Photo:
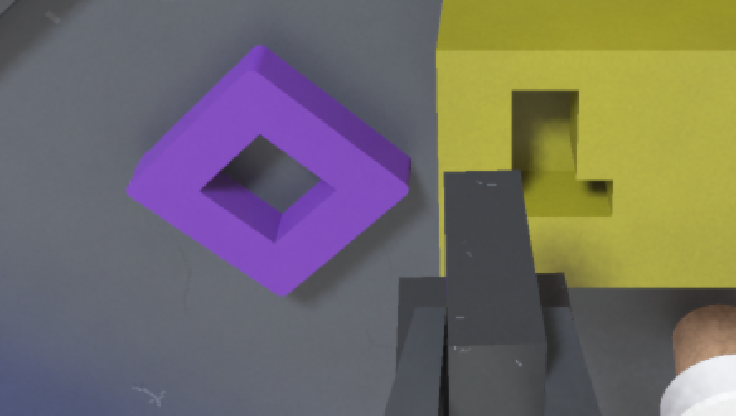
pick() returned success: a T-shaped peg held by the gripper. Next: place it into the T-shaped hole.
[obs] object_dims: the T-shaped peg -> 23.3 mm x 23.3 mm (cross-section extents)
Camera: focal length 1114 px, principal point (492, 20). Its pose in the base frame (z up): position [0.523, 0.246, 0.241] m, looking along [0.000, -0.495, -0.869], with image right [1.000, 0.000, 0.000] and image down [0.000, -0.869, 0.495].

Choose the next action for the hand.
Tilt the T-shaped peg's back end 3 deg left and 2 deg closer to the camera, pivoting on its leading end. Shift the T-shaped peg 10.1 mm right and 5.4 mm farther from the camera. Then guide it straight in.

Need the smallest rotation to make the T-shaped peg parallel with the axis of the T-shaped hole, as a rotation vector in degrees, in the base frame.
[-2, -3, 1]

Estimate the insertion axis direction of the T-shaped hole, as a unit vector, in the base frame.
[0.00, -0.17, -0.99]

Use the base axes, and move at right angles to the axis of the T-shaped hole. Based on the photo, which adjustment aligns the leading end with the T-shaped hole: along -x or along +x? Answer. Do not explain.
+x

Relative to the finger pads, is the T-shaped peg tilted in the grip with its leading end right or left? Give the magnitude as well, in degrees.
3 deg left

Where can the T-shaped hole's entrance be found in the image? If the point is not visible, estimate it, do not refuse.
(544, 155)

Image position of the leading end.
(481, 244)

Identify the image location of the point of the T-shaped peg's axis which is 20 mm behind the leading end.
(489, 334)

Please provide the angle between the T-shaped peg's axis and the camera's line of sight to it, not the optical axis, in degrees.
33

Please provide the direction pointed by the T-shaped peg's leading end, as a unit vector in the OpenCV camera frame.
[-0.05, -0.37, 0.93]

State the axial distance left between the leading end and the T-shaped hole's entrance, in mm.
37.2

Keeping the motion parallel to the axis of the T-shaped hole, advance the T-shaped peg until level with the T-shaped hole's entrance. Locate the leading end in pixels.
(483, 129)
